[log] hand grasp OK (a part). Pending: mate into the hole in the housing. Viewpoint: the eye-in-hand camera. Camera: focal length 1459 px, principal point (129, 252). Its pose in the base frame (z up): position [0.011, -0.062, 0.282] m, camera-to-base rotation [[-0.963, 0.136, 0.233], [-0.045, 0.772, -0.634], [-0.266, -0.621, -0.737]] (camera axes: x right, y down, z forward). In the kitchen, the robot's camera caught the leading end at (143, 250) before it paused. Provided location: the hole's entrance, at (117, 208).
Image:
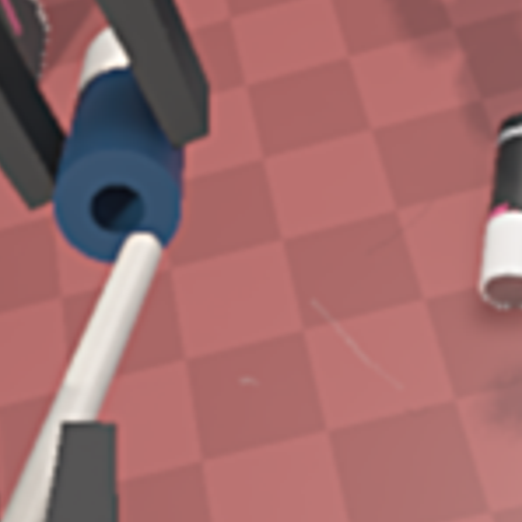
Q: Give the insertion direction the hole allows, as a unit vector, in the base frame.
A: [0.08, -0.93, -0.36]
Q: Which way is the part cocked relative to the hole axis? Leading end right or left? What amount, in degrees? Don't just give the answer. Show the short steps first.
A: Leading end at (143, 250)
50 mm back along its center line: (42, 488)
If it were straight, that would be at (118, 490)
The difference has a component of 75.8 px left
At about 9.85 px/mm, that's 75.8 / 9.85 = 7.7 mm
Its back end leans asin(7.7 / 50) = 9° that way, so its leading end points right
Final answer: right, 9°
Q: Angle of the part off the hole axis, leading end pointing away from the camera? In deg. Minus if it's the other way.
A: -2
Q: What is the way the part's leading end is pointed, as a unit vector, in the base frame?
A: [-0.07, -0.92, -0.38]
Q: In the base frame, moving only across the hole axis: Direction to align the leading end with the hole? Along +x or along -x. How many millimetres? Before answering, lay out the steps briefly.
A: Move right ≈ -4.1 mm, along [-0.94, 0.05, -0.34]
Move farther from the camera ≈ 0.3 mm, along [0.34, 0.36, -0.87]
x: -4.1 × -0.94 + 0.3 × 0.34 = 4.0 mm
Final answer: +x, 4.0 mm
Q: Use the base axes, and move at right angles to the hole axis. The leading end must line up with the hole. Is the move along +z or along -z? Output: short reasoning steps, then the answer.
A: Move right ≈ -4.1 mm, along [-0.94, 0.05, -0.34]
Move farther from the camera ≈ 0.3 mm, along [0.34, 0.36, -0.87]
z: -4.1 × -0.34 + 0.3 × -0.87 = 1.1 mm
Final answer: +z
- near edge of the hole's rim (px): (120, 183)
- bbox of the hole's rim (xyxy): [89, 183, 145, 233]
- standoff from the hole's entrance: 11.3 mm
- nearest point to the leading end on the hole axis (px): (111, 248)
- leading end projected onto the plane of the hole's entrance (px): (147, 210)
